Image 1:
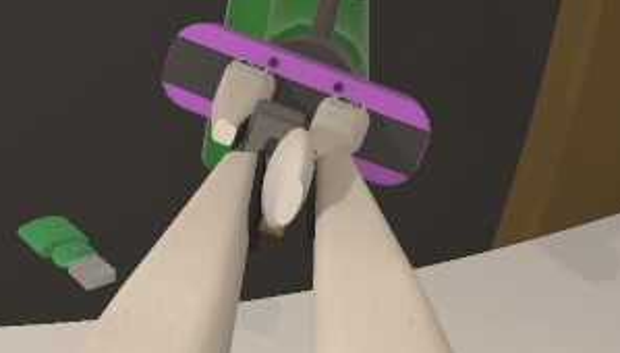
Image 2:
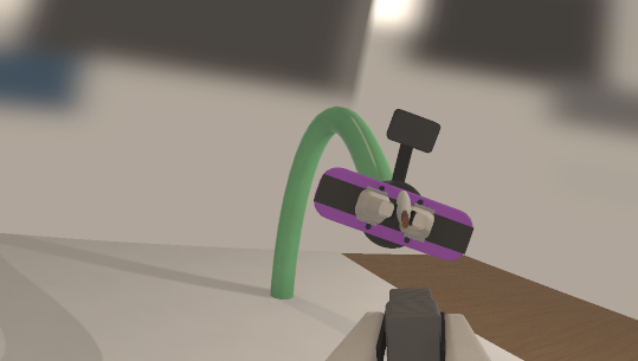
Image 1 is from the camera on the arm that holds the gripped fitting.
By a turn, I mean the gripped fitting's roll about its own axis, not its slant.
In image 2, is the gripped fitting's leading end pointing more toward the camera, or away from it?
toward

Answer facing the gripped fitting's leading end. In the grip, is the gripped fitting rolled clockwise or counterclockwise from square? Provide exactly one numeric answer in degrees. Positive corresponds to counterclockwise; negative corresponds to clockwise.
20
